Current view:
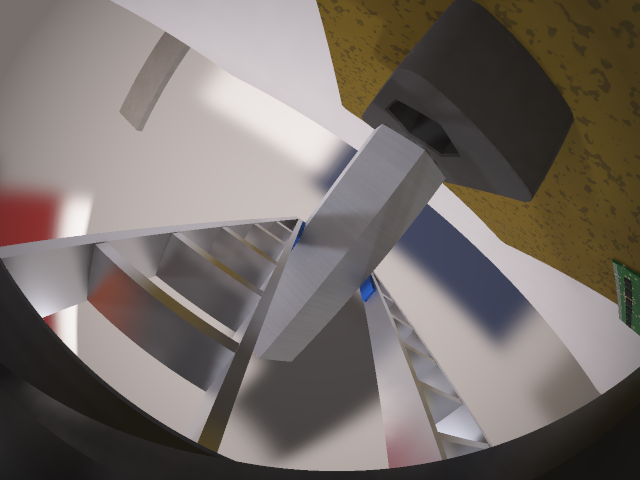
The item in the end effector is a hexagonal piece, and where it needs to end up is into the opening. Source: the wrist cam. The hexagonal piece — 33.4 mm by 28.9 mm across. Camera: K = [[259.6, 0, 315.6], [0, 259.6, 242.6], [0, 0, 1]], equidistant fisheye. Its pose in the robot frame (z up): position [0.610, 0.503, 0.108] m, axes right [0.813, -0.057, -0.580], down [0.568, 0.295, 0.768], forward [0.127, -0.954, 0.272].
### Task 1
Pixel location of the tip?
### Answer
(410, 149)
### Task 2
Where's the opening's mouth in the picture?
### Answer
(421, 130)
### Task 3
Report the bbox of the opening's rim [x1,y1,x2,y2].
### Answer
[387, 102, 456, 155]
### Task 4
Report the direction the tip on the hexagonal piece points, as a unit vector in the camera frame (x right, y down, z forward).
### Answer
[0.58, -0.77, -0.26]
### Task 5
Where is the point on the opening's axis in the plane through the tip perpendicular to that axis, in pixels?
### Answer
(407, 150)
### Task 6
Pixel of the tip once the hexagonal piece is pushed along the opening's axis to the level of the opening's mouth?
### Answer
(425, 129)
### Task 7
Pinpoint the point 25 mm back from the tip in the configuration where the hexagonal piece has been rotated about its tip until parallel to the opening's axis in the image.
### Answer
(370, 202)
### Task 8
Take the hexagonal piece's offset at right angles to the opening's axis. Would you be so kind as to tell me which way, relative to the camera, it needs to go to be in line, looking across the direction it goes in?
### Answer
Away from the camera
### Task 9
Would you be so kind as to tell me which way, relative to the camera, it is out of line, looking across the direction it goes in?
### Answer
Toward the camera
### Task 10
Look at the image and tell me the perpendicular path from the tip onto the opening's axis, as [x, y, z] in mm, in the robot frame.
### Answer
[-0.1, -3.9, 0.0]
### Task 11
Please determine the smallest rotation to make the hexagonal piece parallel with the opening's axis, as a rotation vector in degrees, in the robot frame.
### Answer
[1, 0, 0]
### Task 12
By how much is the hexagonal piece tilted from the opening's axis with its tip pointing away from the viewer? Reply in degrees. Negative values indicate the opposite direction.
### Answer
1
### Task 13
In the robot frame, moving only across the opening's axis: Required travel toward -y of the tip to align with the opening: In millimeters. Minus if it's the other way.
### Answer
3.9
